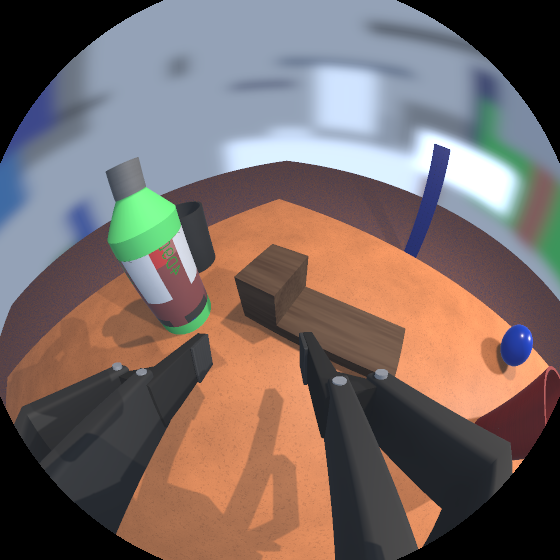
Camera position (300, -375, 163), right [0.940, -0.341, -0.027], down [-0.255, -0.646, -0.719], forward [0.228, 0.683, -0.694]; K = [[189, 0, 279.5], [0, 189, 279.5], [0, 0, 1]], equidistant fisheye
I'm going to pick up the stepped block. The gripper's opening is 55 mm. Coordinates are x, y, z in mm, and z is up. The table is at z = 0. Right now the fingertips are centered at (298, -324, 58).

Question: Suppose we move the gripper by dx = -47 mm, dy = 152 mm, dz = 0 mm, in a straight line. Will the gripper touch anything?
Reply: Yes.

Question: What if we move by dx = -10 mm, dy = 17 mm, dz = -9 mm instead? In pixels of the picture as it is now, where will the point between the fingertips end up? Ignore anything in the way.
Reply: (234, 338)

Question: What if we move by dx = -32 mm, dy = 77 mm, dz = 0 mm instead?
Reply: (197, 280)

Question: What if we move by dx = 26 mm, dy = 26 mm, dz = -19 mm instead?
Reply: (279, 322)

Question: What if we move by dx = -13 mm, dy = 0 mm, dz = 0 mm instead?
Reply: (233, 356)

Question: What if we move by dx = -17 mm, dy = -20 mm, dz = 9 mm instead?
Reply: (231, 384)

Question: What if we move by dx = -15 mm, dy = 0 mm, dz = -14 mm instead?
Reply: (234, 365)

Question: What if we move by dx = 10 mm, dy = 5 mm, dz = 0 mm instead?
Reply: (266, 339)

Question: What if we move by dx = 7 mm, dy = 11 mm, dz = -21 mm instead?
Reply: (263, 347)
